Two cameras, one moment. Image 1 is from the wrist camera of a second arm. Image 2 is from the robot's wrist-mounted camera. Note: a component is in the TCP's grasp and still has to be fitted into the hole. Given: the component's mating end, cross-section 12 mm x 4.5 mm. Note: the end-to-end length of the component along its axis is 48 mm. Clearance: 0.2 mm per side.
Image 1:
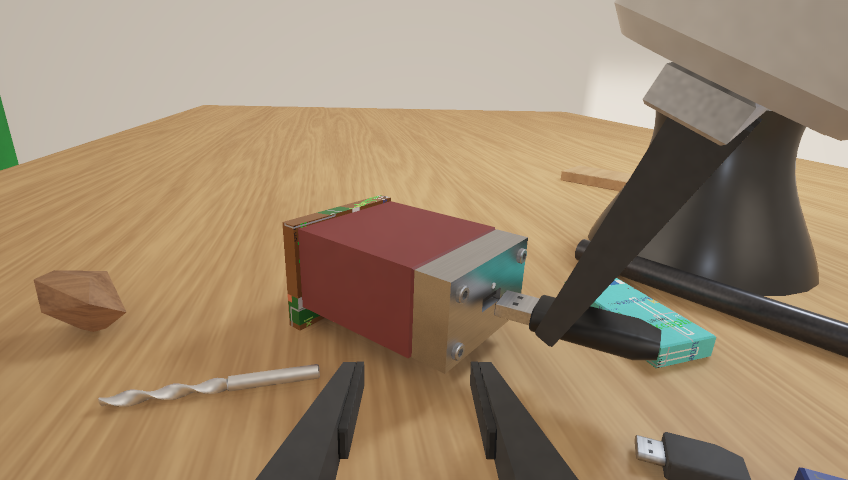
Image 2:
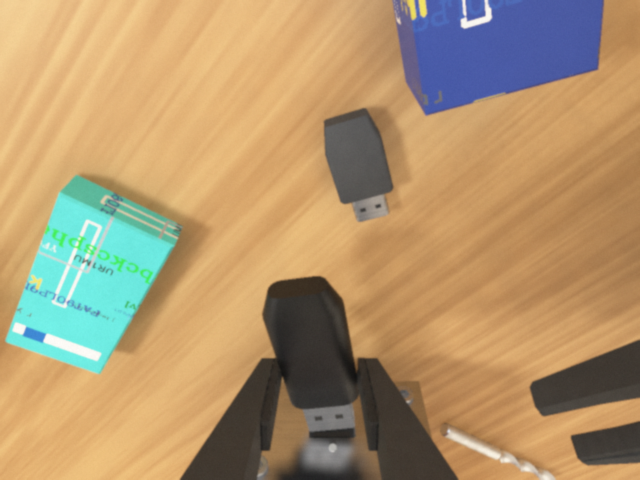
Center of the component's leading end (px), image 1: x=500, y=302
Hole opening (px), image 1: x=491, y=299
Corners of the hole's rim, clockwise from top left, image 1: x=482, y=299, x=501, y=286, x=499, y=299, x=481, y=312
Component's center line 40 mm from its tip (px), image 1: x=629, y=336
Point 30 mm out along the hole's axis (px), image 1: x=579, y=330
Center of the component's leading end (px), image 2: x=331, y=422
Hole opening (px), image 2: x=332, y=429
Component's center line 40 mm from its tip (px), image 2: x=304, y=314
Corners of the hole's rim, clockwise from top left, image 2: x=309, y=421, x=354, y=420, x=355, y=437, x=308, y=438
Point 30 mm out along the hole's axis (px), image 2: x=334, y=354
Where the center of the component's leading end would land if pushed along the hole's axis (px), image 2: x=331, y=429
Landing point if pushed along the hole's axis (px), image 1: x=491, y=299
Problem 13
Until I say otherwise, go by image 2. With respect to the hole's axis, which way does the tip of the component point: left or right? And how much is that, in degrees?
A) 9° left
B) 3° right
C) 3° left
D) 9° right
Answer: D
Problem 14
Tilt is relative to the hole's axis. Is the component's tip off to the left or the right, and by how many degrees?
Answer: The right, 9°
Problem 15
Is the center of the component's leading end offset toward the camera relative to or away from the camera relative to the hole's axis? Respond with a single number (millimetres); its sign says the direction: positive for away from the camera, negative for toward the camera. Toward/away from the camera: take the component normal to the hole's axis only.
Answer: 0.0
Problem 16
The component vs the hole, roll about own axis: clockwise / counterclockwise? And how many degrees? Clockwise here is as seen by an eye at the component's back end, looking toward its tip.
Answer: Clockwise, 1°
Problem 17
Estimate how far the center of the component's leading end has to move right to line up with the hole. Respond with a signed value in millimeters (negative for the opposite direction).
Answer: 0.1
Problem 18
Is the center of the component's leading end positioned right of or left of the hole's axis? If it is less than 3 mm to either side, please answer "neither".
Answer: neither
